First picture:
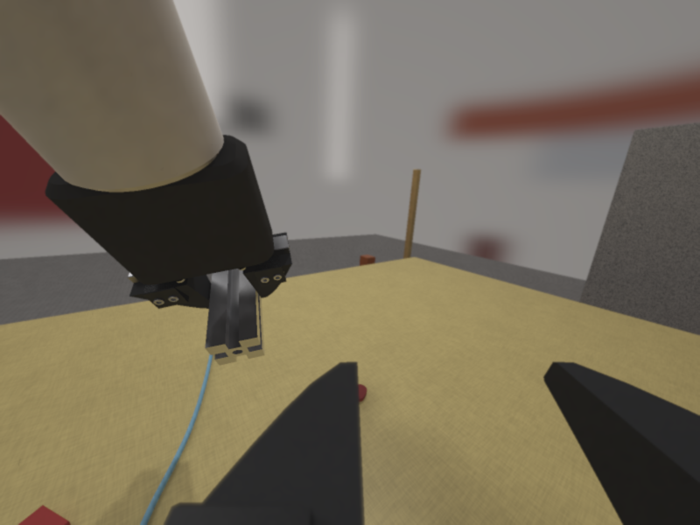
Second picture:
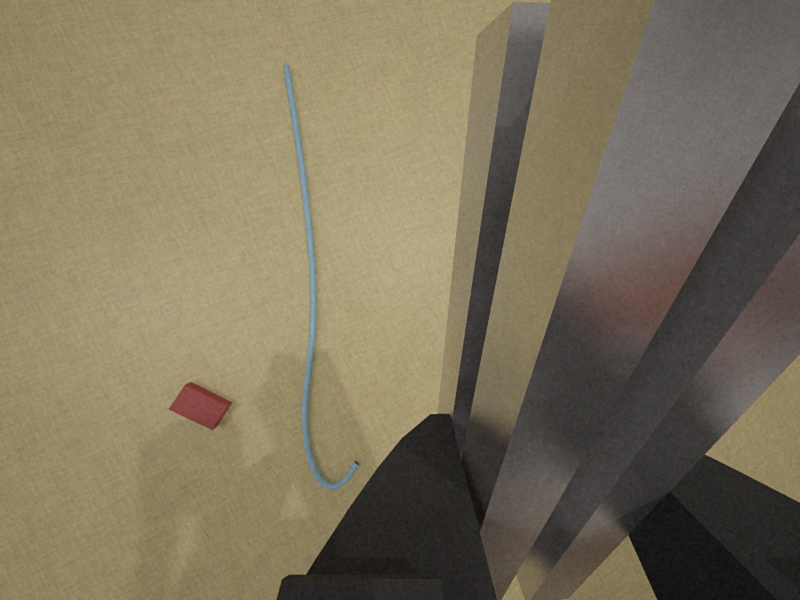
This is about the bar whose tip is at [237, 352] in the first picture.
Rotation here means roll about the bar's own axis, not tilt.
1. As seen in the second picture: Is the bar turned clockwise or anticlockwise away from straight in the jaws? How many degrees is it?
Anticlockwise, 5.4 degrees

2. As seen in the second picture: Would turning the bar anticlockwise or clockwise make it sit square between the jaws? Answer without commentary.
Clockwise
